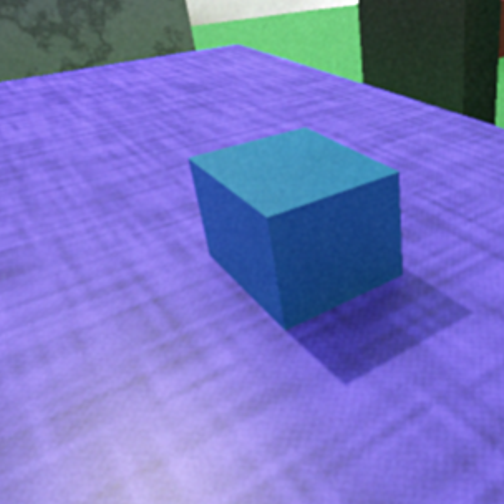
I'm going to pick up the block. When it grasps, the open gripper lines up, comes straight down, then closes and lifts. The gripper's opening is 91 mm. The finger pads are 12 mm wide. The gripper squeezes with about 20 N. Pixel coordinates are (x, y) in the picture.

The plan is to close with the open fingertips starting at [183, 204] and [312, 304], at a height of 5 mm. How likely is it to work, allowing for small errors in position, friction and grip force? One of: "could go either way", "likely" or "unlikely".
could go either way
